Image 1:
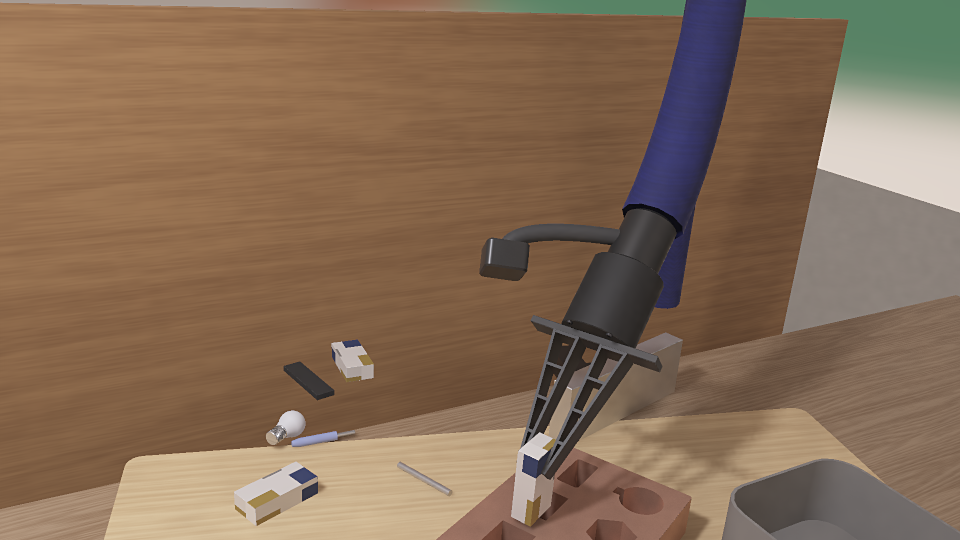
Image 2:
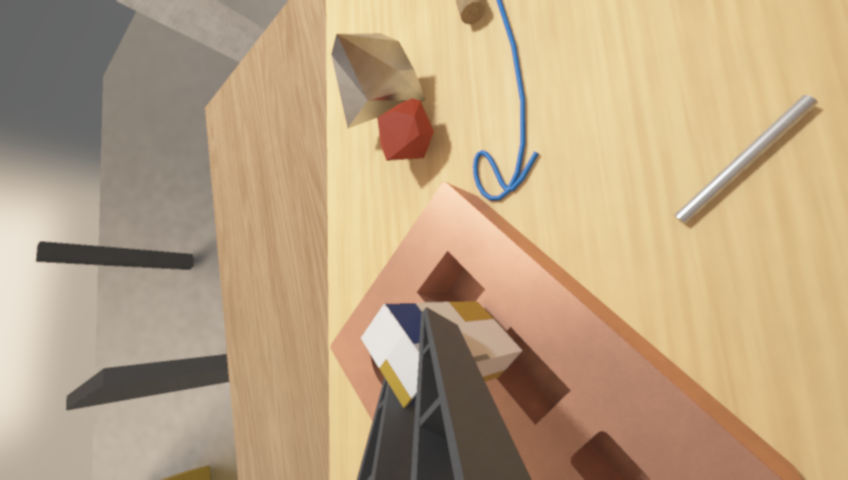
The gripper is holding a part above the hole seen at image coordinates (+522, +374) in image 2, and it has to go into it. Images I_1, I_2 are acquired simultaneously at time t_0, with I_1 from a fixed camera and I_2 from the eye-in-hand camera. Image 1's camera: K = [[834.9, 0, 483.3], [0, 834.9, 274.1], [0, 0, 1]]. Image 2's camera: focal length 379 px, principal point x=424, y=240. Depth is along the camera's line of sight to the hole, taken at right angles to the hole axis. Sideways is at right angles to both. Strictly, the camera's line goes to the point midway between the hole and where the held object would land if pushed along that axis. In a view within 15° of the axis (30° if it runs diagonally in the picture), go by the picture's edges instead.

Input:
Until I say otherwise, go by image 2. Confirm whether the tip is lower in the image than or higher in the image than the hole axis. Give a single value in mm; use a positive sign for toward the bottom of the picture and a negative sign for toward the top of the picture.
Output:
-18.5

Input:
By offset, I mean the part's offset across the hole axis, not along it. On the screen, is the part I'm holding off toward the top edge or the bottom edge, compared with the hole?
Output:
top

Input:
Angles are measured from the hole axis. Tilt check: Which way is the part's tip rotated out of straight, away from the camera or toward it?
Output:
The tip is rotated 3° toward the camera.

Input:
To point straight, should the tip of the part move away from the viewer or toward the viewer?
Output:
away

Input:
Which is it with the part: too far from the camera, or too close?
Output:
Too far from the camera, 8.7 mm.
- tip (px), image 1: x=531, y=511
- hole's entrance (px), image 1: x=545, y=503
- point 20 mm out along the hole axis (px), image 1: x=547, y=482
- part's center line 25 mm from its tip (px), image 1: x=534, y=485
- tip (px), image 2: x=488, y=338
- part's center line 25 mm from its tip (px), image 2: x=456, y=343
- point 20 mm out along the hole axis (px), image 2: x=502, y=382
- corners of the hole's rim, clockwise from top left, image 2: x=510, y=326, x=571, y=390, x=535, y=425, x=480, y=360
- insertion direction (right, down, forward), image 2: [0.60, 0.12, 0.79]
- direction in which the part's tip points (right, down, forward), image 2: [0.64, 0.11, 0.76]
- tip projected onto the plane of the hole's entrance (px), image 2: x=492, y=337
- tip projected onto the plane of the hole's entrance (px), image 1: x=530, y=516
